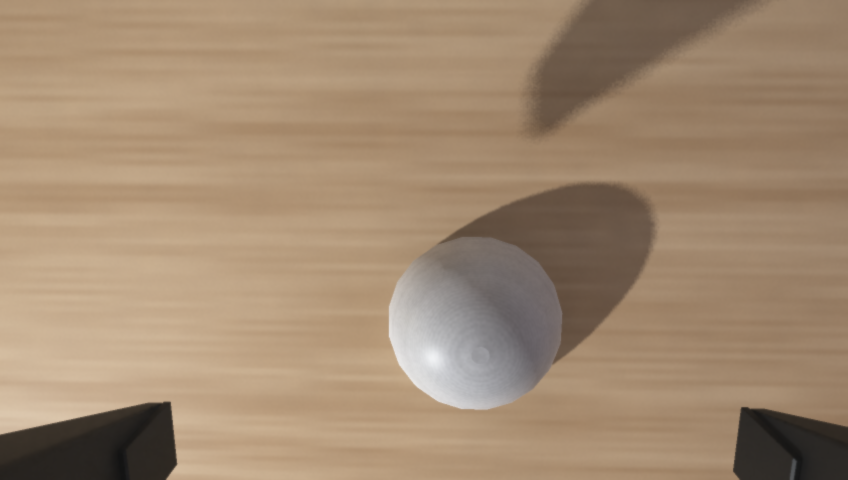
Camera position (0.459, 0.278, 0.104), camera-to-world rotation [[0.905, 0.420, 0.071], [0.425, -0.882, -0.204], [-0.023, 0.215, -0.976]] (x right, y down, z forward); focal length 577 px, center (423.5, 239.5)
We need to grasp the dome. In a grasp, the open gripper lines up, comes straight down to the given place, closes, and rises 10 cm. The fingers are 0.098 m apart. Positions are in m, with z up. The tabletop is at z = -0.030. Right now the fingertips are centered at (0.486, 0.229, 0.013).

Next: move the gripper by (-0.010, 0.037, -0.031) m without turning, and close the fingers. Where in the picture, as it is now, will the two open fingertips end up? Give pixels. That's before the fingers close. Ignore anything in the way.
(251, 197) and (712, 198)

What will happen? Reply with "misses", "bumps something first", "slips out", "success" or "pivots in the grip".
misses
